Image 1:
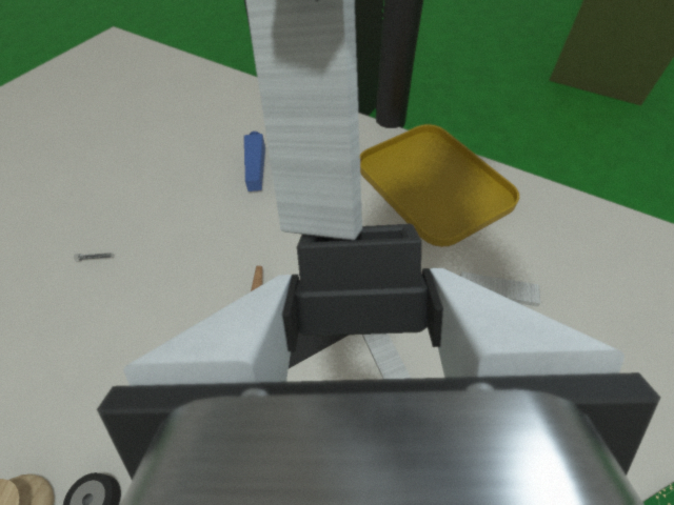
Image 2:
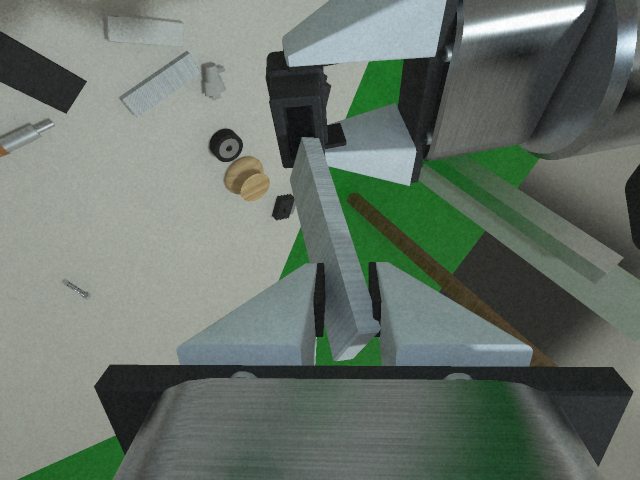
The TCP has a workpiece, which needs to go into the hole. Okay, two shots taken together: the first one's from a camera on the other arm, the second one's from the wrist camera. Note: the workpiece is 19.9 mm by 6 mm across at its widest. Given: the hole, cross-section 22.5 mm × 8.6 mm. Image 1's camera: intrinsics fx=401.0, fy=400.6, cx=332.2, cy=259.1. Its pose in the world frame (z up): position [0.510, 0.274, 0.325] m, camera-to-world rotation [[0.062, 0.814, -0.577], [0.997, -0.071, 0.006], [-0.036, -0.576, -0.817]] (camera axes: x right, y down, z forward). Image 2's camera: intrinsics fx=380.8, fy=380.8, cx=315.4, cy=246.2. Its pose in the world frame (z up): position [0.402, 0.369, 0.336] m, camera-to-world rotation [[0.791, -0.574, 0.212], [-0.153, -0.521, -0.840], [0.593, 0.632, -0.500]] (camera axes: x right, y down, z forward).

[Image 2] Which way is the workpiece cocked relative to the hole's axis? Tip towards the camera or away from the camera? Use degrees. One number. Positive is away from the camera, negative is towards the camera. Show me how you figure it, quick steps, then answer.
If it were straight, the workpiece would be seen about 45° from end-on
It's seen about 45° from end-on
Its rear end leans 45 - 45 = 0°
Final answer: 0
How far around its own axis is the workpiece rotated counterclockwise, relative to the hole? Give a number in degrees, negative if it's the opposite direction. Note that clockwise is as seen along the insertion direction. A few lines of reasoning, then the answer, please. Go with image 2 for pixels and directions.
Across its tip, its midline runs from (296,158) to (309,159)
Matched to the hole, that would run from (296,160) to (309,157)
So it's rolled about 20° clockwise
Final answer: -20
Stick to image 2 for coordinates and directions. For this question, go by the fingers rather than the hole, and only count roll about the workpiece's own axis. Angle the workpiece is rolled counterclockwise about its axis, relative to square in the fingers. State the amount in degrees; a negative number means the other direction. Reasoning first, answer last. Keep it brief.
Across its tip, its midline runs from (296,158) to (309,159)
Square in the fingers, that would run from (296,160) to (309,157)
So it's rolled about 20° clockwise
Final answer: -20
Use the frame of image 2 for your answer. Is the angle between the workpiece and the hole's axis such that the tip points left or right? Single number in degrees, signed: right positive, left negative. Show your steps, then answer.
Tip at (303,158)
50 mm back along its center line: (337,281)
If it were straight, that would be at (306,285)
The difference has a component of 31.4 px right
At about 3.51 px/mm, that's 31.4 / 3.51 = 8.9 mm
Its rear end leans asin(8.9 / 50) = 10° that way, so its tip points left
Final answer: -10
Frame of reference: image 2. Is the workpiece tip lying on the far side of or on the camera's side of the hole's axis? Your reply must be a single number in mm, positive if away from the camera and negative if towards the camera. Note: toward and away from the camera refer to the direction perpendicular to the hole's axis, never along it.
9.2
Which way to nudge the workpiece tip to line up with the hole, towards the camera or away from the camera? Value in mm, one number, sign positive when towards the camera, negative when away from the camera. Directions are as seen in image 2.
9.2
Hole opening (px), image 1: (358,234)
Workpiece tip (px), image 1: (321,231)
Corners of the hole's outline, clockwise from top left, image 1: (315,231), (400,227), (404,236), (312,241)
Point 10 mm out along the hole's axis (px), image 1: (356,195)
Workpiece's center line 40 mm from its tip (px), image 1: (304,55)
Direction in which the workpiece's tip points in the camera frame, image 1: [0.07, 0.86, 0.50]
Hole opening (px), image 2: (299,136)
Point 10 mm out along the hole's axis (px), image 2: (300,157)
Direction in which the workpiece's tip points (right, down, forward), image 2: [-0.21, -0.82, 0.53]
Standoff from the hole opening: 1.1 mm
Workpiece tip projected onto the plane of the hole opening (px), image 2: (303,156)
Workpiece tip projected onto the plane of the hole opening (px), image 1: (321,236)
